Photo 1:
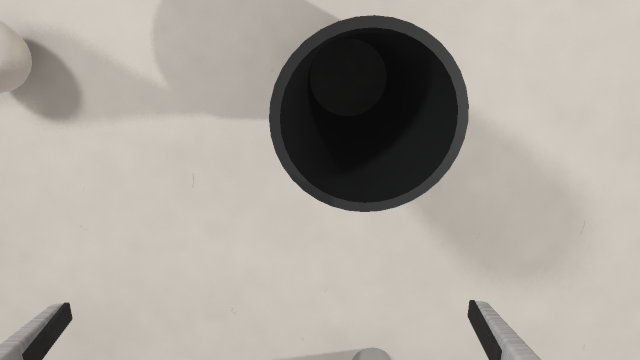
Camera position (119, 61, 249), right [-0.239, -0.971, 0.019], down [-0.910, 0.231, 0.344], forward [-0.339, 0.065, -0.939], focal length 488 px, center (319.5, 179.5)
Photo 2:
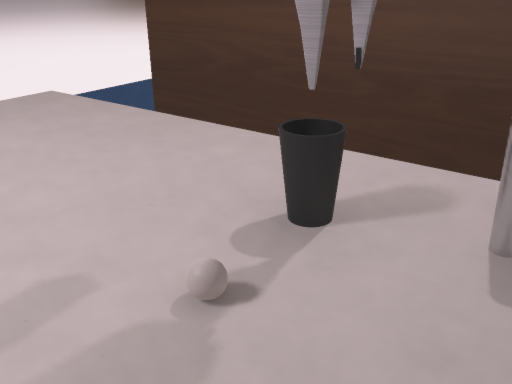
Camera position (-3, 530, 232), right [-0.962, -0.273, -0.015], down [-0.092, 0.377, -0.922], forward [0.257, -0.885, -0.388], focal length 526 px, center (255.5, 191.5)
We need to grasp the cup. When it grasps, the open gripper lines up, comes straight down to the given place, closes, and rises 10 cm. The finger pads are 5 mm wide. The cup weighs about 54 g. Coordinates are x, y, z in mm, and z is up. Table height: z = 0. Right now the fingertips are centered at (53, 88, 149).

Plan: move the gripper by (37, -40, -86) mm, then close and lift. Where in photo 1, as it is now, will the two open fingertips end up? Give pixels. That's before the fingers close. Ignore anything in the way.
(236, 70) and (490, 71)

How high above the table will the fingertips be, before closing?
63 mm

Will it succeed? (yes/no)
yes

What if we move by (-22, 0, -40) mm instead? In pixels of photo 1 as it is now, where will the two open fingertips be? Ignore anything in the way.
(154, 291) and (440, 290)

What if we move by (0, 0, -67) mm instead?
(154, 202) and (413, 202)

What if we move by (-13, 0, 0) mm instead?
(93, 354) and (475, 351)
